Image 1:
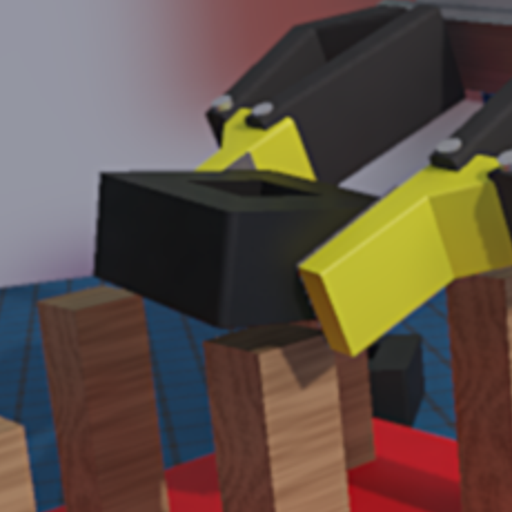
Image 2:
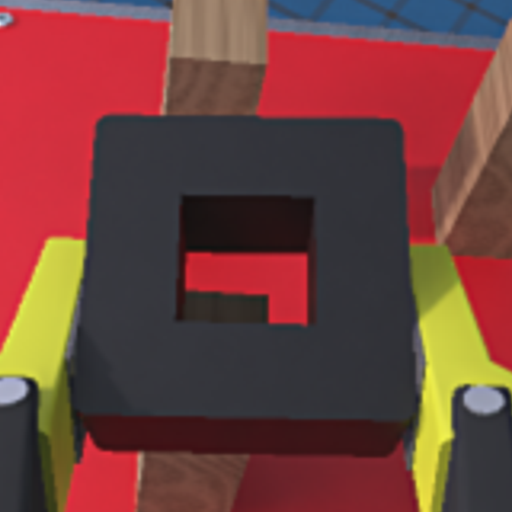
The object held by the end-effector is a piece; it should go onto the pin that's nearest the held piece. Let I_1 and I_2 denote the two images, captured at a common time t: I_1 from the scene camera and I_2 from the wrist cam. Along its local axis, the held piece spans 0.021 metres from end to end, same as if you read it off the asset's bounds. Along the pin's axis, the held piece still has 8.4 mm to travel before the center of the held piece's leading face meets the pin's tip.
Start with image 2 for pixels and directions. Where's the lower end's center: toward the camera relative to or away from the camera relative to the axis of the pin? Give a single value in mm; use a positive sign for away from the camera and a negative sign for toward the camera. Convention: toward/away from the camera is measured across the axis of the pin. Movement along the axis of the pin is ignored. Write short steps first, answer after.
Image 2: lower end at (246, 310), pin at (212, 341)
Image 1: lower end at (244, 293), pin at (266, 336)
Let g be the gap along the axis, d the offset away from image 2's camera, and s the offset to the right in image 2
s ≈ 3.9 mm
In image 2 it looks 5.6 mm out along the axis: 0.46 g + 0.89 d - 0.02 s = 5.6
In image 1 it looks 8.8 mm out along the axis: 0.97 g - 0.11 d + 0.22 s = 8.8
Solving: g = 8.4 mm, d = 2.0 mm
Final answer: 2.0
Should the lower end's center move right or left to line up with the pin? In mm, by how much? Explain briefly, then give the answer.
Lower end at (246, 310), pin at (212, 341)
Gap along the axis ≈ 8.4 mm
Pushed straight on, it lands at (239, 336)
Its miss has a component of 24.9 px right
Scale that way ≈ 6.33 px/mm
Offset = 24.9 / 6.33 = 3.9 mm
Final answer: 3.9 mm left
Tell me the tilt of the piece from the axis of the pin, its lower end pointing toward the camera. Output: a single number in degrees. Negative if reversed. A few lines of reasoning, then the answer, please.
Lower end at (246, 310)
20 mm back along its center line: (246, 259)
If it were straight, that would be at (264, 241)
The difference has a component of 20.9 px toward the camera
At about 6.16 px/mm, that's 20.9 / 6.16 = 3.4 mm
Its upper end leans asin(3.4 / 20) = 10° that way, so its lower end points away from the camera
Final answer: -10
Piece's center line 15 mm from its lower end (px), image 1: (250, 217)
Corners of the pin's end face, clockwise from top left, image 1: (202, 340), (274, 320), (332, 331), (259, 354)
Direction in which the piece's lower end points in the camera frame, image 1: [-0.09, 0.97, 0.22]
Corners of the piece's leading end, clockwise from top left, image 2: (110, 179), (386, 183), (397, 458), (90, 452)
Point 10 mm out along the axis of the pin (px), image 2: (219, 311)
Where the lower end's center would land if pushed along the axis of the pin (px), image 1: (248, 334)
